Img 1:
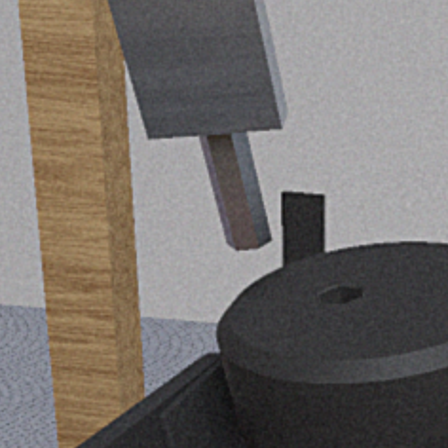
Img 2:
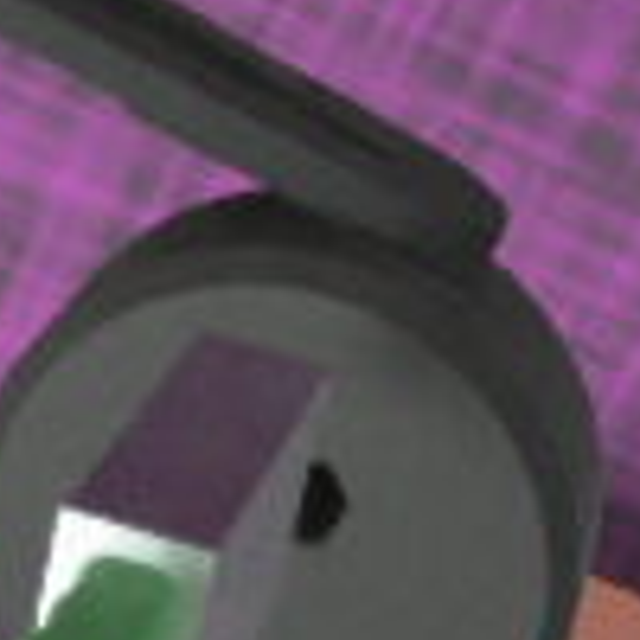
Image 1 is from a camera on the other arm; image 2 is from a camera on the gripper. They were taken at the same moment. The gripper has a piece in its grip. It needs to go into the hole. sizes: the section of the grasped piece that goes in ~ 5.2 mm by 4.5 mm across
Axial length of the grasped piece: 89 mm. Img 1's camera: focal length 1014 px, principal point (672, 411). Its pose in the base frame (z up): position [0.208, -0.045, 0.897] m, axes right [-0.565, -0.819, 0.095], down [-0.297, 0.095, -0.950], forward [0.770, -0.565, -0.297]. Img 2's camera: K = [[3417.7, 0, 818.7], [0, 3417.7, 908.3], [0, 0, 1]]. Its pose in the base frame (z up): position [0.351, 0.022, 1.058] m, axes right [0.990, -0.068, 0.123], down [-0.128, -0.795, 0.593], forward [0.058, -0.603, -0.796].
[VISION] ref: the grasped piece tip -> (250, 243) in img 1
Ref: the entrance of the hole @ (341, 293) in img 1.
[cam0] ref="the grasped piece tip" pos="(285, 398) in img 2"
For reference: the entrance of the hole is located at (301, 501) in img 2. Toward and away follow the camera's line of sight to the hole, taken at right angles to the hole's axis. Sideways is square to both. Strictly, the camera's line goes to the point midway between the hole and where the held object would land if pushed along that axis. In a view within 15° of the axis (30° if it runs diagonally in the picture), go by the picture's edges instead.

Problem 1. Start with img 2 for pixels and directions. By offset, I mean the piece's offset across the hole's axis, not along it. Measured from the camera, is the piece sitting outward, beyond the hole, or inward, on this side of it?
Inward
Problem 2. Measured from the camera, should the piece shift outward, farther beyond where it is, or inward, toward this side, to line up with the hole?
Outward
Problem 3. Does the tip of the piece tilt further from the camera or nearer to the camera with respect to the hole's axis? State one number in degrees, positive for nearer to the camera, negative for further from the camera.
-0.3
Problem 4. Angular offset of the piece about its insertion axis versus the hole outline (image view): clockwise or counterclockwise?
counterclockwise
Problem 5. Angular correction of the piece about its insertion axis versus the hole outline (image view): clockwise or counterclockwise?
clockwise
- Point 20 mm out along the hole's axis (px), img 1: (309, 135)
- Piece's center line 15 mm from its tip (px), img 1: (218, 116)
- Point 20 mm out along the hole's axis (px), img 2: (241, 608)
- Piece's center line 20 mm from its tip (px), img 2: (219, 498)
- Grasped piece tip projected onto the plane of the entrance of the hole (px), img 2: (308, 360)
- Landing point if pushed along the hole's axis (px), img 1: (265, 306)
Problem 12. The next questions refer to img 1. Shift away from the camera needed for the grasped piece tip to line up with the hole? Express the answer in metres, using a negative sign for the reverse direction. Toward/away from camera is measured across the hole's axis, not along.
0.0002
